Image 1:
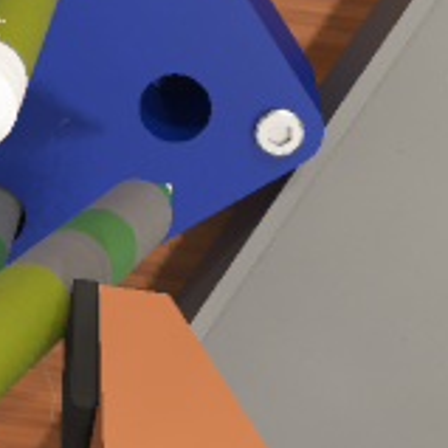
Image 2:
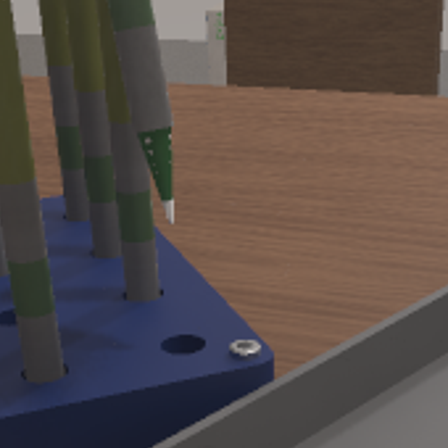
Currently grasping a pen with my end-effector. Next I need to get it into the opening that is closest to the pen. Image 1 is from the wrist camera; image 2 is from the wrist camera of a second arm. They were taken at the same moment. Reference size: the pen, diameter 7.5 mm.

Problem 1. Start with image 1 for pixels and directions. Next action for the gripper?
Swing the pen's rear end 10.5° right and 9.6° farther from the camera, pivoting on its leading end. Shift the pen 1.3 mm closer to the camera. Then push it straight in.
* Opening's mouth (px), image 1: (175, 108)
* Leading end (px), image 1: (168, 187)
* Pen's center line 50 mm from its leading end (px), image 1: (54, 284)
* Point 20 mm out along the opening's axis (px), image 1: (170, 160)
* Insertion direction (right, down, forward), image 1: [0.07, -0.29, 0.95]
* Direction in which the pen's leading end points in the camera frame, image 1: [0.24, -0.11, 0.97]
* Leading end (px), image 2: (171, 223)
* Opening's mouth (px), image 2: (183, 344)
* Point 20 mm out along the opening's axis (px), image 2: (176, 249)
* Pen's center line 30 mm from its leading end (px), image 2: (139, 52)
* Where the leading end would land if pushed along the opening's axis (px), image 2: (181, 347)
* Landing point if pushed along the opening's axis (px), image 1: (174, 118)
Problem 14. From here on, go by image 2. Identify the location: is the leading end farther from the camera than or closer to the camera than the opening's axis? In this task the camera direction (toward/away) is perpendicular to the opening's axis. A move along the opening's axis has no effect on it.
Closer
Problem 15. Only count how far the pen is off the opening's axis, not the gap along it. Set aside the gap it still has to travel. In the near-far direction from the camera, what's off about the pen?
It's too near the camera.
